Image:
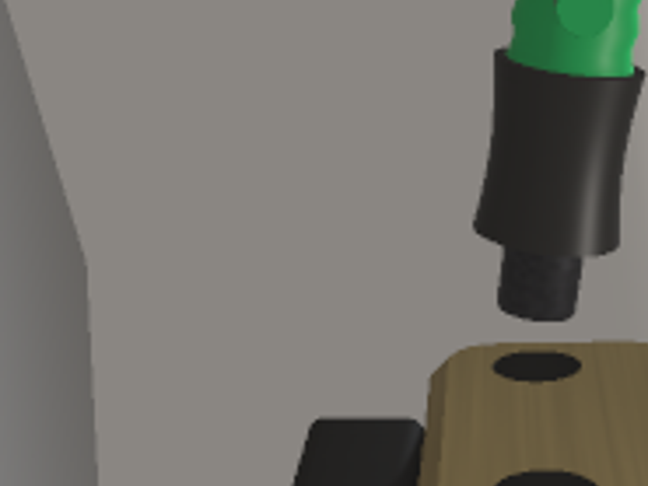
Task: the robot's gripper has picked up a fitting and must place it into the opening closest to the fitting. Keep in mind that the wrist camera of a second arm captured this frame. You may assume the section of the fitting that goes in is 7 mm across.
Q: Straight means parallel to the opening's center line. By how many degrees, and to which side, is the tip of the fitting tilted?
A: 8° to the left
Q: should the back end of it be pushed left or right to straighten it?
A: left
